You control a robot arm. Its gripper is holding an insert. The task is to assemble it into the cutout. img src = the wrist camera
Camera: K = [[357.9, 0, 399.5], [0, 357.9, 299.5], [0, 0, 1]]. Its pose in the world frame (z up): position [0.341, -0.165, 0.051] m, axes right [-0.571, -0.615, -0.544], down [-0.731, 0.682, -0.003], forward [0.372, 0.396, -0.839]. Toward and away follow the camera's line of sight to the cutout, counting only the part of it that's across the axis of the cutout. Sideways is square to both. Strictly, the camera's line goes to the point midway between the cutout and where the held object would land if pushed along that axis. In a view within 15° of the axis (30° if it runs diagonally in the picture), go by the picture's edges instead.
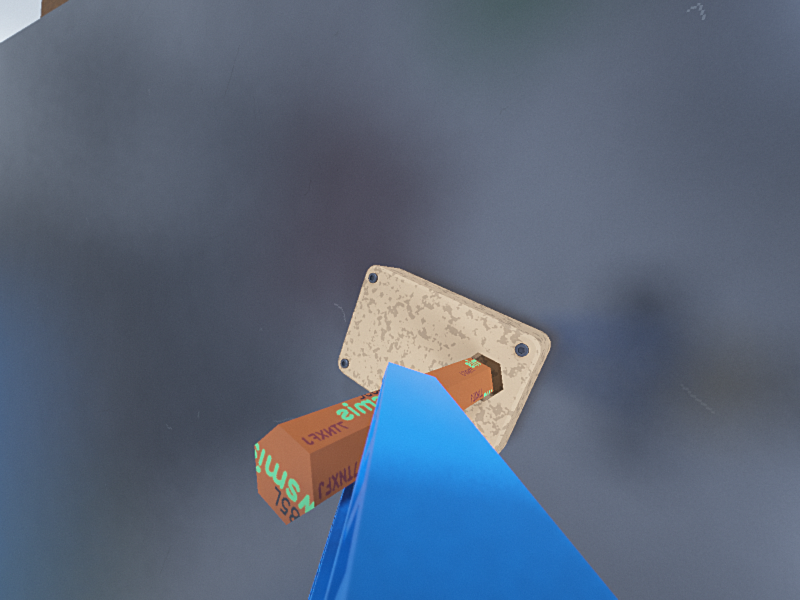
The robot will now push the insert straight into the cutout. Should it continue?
Yes. It's lined up and straight, so guide it straight in.

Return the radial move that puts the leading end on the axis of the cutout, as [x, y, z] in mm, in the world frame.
[-0.3, 0.0, 0.0]

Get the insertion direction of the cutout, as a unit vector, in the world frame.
[0.00, 0.00, -1.00]

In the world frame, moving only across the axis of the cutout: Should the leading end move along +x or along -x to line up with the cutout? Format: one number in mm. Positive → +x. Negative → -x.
0

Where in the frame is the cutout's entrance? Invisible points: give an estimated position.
x=480, y=376

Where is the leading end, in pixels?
x=473, y=379

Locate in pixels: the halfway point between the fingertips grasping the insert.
x=395, y=412

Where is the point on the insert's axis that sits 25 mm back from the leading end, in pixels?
x=440, y=396

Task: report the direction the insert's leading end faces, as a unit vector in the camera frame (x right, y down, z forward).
[0.54, 0.00, 0.84]

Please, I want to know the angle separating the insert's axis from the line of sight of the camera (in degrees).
24

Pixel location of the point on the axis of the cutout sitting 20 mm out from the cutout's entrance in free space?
x=457, y=388

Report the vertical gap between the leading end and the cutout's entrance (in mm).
7

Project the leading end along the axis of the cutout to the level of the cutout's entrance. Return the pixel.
x=480, y=376
